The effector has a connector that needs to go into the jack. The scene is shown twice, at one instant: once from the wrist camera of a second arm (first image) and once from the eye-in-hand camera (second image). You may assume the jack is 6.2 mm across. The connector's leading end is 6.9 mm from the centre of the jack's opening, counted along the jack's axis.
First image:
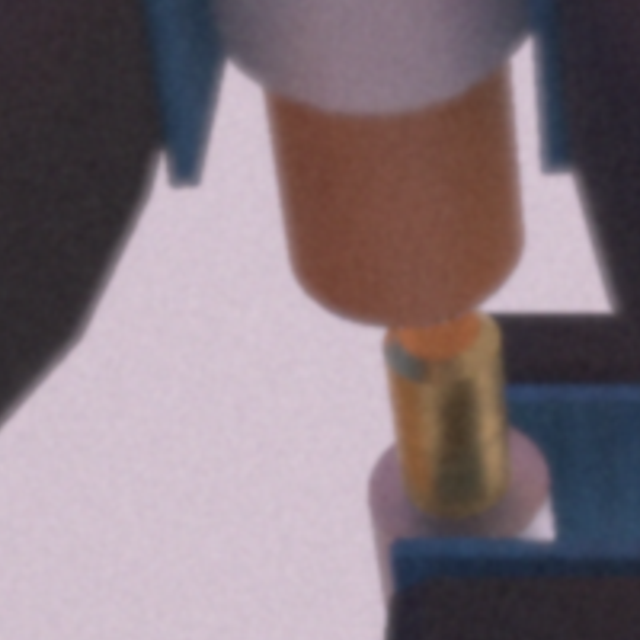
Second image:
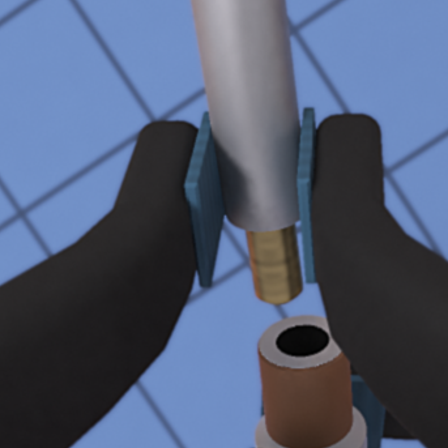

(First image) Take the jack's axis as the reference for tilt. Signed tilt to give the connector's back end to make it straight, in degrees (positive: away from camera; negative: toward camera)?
-2°
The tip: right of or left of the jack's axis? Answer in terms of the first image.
Right
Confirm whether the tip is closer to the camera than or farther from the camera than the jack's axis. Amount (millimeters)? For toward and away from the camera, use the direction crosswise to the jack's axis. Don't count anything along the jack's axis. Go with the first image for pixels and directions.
Farther, 1.9 mm
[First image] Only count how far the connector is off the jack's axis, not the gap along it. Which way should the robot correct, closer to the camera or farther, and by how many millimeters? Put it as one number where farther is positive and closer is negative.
-1.9 mm
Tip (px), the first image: [439, 329]
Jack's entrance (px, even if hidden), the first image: [407, 249]
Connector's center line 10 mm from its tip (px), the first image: [456, 472]
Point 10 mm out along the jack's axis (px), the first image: [426, 408]
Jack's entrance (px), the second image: [302, 340]
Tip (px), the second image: [279, 295]
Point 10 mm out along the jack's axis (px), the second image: [296, 267]
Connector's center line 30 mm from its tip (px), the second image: [244, 39]
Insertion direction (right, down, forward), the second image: [0.04, 0.85, 0.53]
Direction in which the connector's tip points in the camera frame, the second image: [0.07, 0.85, 0.53]
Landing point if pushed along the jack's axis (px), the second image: [284, 345]
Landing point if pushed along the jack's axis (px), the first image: [427, 219]
